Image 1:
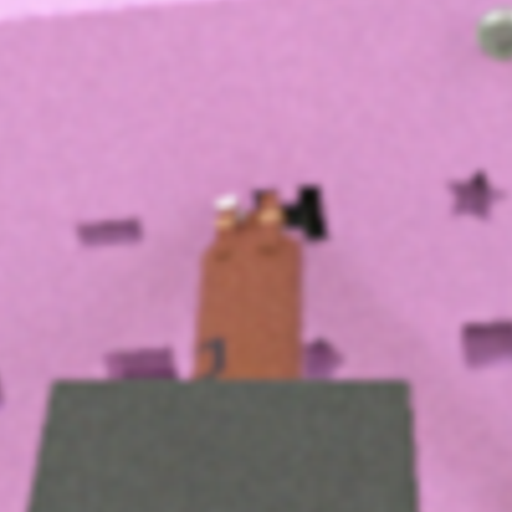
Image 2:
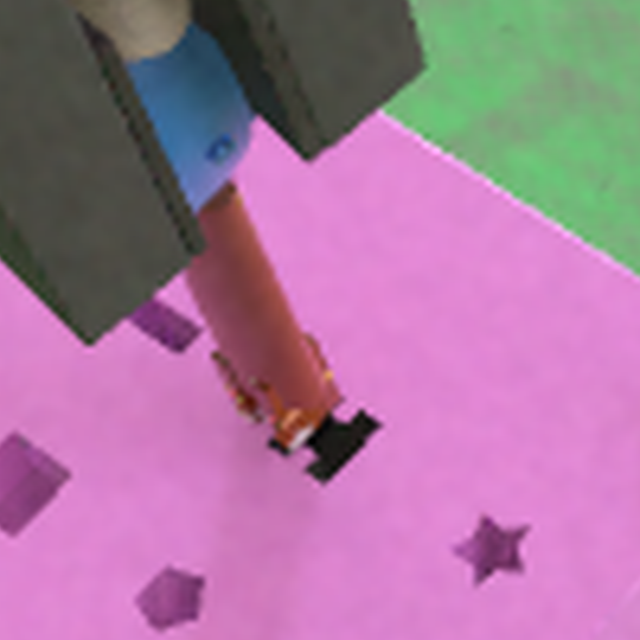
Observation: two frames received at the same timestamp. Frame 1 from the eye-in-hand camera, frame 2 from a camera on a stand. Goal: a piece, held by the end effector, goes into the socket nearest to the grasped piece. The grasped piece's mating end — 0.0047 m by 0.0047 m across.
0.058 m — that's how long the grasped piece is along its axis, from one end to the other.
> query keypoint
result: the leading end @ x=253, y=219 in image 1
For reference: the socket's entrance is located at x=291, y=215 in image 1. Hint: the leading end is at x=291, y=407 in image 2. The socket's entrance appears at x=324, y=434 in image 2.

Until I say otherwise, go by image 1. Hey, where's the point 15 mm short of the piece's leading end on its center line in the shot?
x=248, y=336

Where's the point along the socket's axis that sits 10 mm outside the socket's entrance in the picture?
x=285, y=291

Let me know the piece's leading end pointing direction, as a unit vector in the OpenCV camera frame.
[-0.02, -0.54, 0.84]

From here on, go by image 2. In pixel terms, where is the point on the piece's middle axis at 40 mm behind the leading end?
x=133, y=68

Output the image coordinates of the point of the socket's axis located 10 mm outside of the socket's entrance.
x=283, y=352

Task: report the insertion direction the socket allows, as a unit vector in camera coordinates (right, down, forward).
[0.36, 0.49, 0.79]

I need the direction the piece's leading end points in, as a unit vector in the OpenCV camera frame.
[0.33, 0.47, 0.82]

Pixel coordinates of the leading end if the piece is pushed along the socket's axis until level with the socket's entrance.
x=291, y=409

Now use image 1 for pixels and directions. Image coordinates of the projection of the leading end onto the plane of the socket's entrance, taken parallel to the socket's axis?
x=253, y=217

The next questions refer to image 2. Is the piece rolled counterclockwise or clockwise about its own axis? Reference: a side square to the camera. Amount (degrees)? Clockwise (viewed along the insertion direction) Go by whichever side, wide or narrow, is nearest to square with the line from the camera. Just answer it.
counterclockwise, 27°

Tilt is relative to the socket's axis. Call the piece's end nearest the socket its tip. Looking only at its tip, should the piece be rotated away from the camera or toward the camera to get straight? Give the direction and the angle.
Toward the camera, 2°

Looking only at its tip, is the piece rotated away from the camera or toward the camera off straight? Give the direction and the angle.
Away from the camera, 2°

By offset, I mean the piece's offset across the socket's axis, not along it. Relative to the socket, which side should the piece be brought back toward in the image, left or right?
Right

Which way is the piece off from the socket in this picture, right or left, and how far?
Left, 1 mm

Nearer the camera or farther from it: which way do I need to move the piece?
Nearer the camera.

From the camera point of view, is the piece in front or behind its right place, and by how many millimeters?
Behind, 3 mm

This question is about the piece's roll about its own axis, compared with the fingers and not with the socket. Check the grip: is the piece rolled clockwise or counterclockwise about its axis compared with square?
counterclockwise
